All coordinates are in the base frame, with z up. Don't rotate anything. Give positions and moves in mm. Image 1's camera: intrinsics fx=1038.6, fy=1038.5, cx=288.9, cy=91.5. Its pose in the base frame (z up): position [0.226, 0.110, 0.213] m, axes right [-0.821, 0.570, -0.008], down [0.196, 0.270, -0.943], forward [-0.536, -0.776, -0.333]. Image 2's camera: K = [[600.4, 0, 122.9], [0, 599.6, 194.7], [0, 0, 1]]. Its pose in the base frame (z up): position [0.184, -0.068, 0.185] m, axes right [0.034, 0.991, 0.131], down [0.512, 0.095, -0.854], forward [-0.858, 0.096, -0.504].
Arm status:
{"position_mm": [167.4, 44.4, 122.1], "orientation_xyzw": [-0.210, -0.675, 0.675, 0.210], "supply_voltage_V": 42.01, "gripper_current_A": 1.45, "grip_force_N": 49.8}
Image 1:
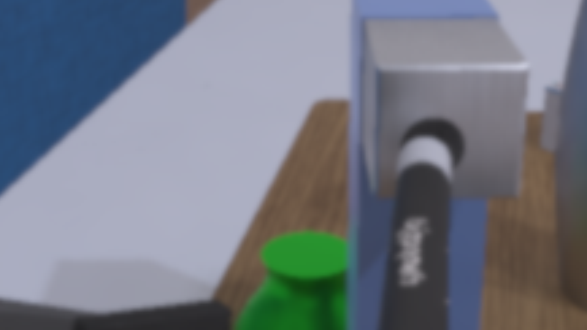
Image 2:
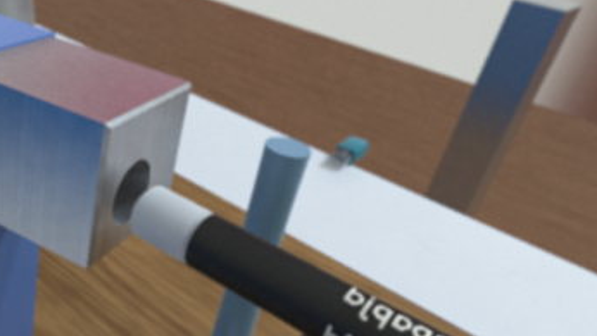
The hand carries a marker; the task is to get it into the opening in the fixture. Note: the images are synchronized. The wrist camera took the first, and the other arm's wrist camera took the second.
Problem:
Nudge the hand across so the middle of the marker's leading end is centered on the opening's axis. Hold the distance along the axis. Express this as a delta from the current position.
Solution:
[-2.0, 1.4, 0.9]
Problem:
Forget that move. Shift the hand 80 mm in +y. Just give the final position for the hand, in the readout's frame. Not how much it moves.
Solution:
[167.4, 124.4, 122.1]
